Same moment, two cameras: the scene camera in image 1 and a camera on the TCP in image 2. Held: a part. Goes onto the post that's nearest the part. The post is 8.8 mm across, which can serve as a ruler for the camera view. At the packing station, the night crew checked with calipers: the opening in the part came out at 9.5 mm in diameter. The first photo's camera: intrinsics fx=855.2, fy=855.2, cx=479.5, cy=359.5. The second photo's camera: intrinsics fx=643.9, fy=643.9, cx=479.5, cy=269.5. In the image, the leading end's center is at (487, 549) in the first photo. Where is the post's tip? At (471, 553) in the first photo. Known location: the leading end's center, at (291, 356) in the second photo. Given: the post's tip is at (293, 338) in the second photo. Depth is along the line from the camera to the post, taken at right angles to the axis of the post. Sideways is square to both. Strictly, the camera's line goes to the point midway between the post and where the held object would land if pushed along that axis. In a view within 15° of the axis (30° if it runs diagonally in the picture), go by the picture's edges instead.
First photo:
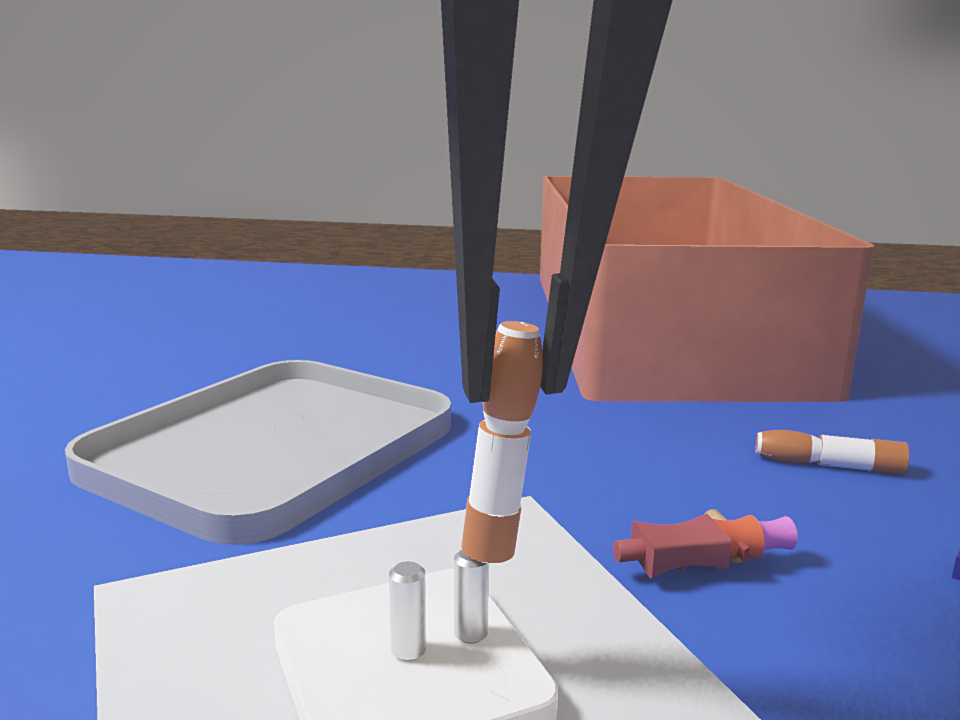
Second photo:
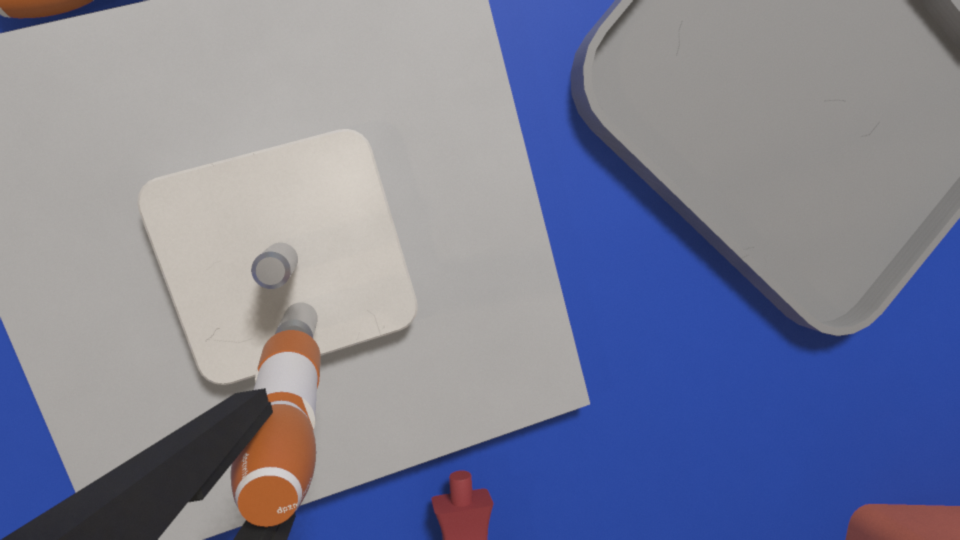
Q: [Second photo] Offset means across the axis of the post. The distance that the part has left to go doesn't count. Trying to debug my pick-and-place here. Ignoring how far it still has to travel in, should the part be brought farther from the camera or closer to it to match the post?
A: Closer

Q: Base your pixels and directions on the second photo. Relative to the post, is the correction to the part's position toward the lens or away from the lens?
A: Toward the lens

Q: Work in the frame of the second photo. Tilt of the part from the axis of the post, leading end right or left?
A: left

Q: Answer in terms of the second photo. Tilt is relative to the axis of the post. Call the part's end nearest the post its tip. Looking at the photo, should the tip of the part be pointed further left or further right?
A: It should be pointed further right.

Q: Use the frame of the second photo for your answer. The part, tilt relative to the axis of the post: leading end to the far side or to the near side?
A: near side

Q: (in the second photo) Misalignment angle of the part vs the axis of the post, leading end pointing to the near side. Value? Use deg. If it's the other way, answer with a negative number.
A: 6
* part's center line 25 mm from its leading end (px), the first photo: (501, 457)
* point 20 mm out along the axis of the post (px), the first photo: (472, 481)
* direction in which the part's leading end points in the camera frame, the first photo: [-0.12, 0.95, 0.29]
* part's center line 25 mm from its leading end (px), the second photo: (283, 404)
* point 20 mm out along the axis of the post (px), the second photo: (285, 362)
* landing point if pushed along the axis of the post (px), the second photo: (291, 355)
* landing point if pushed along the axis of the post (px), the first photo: (487, 553)

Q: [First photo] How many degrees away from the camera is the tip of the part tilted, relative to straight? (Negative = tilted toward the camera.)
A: -2°

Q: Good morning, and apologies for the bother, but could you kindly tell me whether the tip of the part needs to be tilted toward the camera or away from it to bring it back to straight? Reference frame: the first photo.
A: Away
